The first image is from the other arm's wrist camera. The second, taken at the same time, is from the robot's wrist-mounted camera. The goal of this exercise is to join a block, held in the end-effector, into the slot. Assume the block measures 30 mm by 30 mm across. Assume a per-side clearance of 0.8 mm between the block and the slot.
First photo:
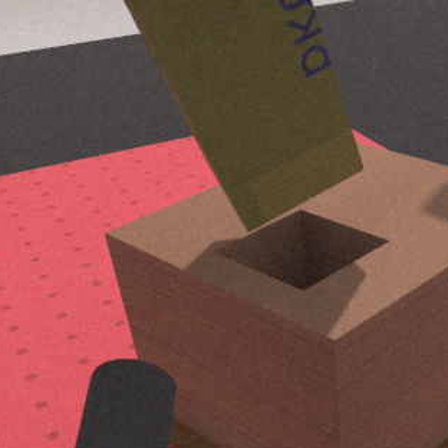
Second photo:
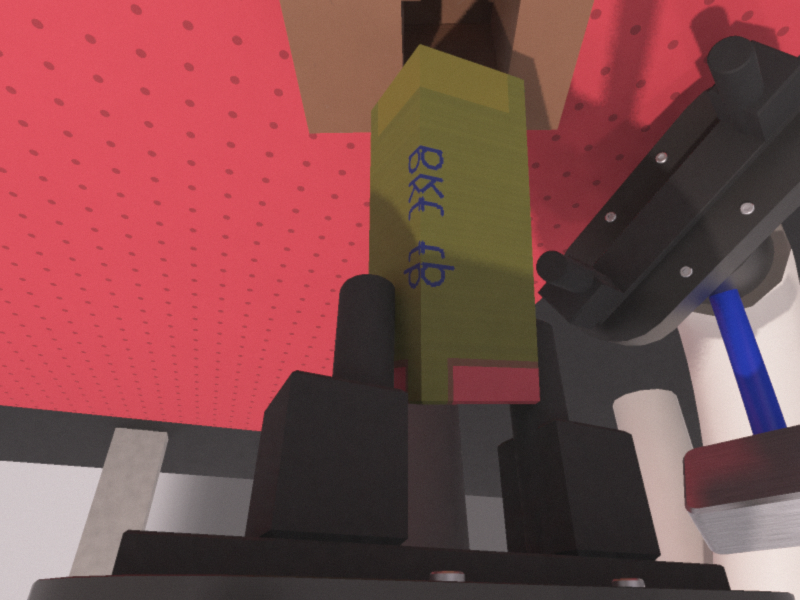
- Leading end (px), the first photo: (284, 170)
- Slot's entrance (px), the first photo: (301, 246)
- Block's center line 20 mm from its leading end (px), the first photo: (252, 95)
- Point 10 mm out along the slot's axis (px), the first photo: (298, 208)
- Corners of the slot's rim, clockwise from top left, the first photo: (212, 251), (300, 209), (390, 240), (303, 290)
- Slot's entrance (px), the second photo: (456, 56)
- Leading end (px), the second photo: (443, 93)
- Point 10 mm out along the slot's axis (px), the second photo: (458, 77)
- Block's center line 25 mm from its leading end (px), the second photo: (444, 180)
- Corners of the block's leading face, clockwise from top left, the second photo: (420, 44), (519, 78), (460, 130), (374, 107)
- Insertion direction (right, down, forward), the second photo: [0.00, -0.84, 0.53]
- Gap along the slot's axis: 18 mm
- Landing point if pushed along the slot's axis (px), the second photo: (441, 54)
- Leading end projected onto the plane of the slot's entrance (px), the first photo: (290, 240)

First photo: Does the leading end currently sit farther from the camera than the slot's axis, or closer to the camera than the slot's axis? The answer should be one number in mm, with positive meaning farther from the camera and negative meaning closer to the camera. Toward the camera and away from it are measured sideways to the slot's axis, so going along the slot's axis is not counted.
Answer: 4

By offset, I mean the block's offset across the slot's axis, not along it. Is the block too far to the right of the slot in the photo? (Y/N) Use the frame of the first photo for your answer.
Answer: N

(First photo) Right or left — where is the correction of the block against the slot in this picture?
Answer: Right

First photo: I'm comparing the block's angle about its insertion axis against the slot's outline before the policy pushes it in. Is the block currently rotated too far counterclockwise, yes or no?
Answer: No.

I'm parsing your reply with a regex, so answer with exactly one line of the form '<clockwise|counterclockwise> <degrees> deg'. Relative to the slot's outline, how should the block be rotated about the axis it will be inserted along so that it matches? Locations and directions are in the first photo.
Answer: counterclockwise 27 deg

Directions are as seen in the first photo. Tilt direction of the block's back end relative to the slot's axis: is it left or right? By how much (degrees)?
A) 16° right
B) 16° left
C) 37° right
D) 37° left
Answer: B

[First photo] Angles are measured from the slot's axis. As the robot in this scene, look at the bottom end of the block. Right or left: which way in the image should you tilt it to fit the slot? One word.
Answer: left

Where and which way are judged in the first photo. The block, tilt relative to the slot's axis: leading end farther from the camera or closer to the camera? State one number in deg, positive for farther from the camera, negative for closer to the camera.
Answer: 15

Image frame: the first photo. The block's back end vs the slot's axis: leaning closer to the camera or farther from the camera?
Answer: Closer
